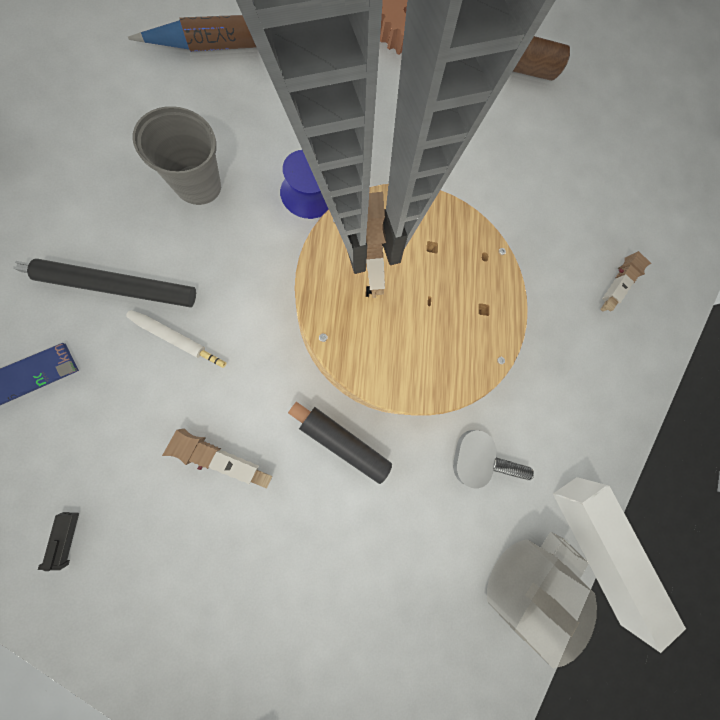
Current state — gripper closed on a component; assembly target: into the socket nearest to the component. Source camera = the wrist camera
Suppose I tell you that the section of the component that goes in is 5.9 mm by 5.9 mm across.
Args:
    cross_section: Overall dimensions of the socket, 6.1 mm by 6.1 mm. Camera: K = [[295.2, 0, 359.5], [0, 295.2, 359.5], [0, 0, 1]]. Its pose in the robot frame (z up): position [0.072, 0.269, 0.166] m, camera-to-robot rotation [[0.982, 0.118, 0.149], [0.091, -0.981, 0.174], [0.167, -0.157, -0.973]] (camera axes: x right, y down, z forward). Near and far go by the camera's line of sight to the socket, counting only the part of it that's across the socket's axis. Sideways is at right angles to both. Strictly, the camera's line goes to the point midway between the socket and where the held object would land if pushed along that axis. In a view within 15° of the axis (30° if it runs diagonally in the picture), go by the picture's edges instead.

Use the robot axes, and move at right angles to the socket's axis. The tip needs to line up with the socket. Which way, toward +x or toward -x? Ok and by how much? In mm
-x, 3 mm
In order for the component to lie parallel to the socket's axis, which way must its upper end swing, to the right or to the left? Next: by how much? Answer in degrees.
Right, 21 deg
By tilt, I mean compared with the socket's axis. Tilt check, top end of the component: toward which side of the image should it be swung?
Right
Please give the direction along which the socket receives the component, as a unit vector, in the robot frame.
[0.00, 0.00, -1.00]
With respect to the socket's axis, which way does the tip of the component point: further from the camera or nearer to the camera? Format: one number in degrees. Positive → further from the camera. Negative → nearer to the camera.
-6
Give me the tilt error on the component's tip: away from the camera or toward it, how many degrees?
Toward the camera, 6°
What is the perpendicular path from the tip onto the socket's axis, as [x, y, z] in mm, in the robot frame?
[-3.1, 0.8, 0.0]
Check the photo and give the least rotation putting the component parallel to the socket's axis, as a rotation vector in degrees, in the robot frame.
[13, 17, 0]
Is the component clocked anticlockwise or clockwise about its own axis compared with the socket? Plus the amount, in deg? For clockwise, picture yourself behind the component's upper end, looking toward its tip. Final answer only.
Anticlockwise, 6 deg
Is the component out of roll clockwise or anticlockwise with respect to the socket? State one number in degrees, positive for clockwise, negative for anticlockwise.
-6
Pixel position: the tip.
(378, 293)
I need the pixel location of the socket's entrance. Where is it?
(371, 292)
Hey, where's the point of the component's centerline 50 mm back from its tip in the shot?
(370, 206)
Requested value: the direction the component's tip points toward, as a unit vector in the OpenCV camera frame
[0.11, 0.41, 0.91]
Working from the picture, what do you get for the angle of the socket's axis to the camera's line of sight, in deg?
25 deg
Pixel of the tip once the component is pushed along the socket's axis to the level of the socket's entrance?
(377, 294)
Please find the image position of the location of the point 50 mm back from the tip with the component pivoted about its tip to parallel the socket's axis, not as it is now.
(411, 238)
